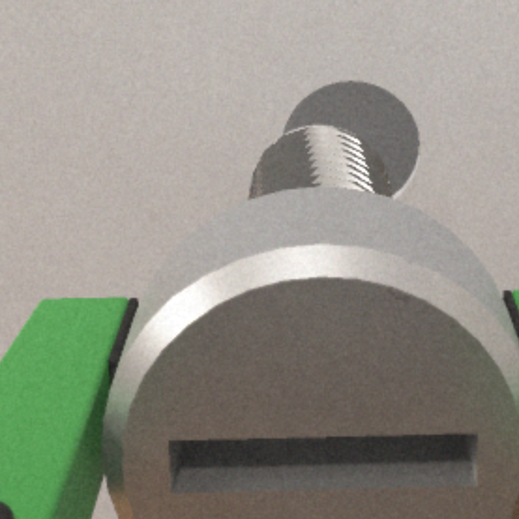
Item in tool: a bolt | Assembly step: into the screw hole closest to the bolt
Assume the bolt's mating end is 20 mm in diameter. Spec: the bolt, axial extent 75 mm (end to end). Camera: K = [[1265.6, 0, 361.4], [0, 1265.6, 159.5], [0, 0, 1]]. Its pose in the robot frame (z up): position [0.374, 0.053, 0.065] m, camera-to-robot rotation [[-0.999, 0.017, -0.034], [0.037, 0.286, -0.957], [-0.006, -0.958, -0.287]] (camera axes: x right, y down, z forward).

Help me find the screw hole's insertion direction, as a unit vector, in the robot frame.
[0.00, -1.00, 0.00]
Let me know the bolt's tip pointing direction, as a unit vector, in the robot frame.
[0.00, -1.00, 0.00]
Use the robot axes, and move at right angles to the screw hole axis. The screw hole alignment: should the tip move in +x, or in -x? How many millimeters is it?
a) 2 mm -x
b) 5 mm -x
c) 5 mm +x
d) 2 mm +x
b
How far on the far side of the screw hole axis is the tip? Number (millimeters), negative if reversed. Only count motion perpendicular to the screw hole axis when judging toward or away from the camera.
2
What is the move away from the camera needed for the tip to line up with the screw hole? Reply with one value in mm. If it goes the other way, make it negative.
-2
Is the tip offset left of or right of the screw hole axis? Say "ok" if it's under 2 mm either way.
left
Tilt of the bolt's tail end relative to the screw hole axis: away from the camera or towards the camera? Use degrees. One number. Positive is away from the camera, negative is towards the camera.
0
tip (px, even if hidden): (319, 188)
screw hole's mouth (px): (351, 149)
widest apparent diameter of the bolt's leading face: 128 px
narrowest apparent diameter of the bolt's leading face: 120 px
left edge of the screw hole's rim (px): (281, 153)
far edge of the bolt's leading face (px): (323, 248)
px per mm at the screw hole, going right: 6.6
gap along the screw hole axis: 13 mm
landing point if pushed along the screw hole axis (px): (319, 163)
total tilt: 0°
